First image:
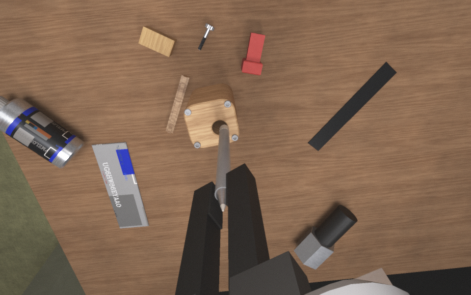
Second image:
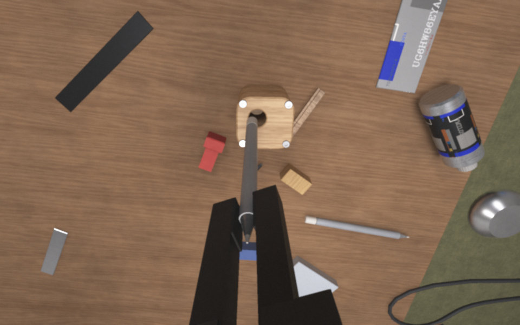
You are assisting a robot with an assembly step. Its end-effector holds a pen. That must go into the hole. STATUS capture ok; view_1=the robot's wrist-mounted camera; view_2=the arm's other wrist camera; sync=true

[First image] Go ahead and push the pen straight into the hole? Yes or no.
No. Tilt the pen's rear end 6.2° farther from the camera, pivoting on its leading end. Move the pen 4.2 mm left. Then slide it straight in.
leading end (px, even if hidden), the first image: [224, 129]
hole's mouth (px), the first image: [219, 128]
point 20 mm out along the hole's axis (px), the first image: [219, 136]
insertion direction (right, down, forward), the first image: [-0.04, -0.44, 0.90]
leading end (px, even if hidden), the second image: [252, 121]
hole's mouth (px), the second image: [257, 118]
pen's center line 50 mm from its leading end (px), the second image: [250, 150]
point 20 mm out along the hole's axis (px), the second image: [257, 125]
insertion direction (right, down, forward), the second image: [-0.02, -0.41, 0.91]
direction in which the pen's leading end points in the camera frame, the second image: [-0.01, -0.50, 0.86]
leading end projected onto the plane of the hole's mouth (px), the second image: [252, 119]
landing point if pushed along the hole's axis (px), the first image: [224, 126]
